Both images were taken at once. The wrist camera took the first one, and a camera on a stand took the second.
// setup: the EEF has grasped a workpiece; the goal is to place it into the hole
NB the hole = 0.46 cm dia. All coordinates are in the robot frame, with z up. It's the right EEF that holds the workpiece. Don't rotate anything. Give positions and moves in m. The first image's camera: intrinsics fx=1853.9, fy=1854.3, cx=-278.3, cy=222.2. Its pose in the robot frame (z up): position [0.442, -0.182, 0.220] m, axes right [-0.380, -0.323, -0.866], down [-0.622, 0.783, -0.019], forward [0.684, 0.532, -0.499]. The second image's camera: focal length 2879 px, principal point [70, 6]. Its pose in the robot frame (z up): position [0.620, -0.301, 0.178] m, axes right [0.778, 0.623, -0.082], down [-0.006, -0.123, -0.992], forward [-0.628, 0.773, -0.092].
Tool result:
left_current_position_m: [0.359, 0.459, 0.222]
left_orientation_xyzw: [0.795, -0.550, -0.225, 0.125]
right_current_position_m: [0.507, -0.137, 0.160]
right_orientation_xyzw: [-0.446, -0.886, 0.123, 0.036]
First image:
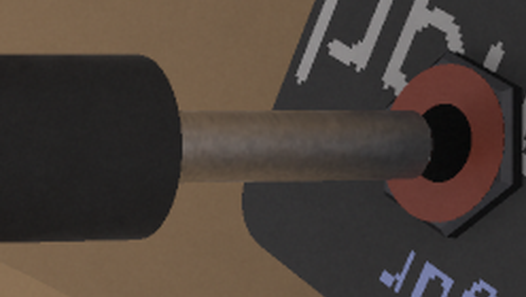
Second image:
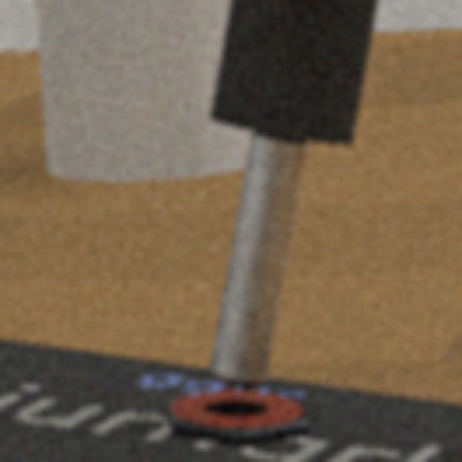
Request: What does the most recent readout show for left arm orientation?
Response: [0.795, -0.550, -0.225, 0.125]

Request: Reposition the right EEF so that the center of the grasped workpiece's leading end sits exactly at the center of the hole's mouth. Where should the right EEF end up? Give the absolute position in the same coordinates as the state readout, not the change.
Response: [0.507, -0.137, 0.158]
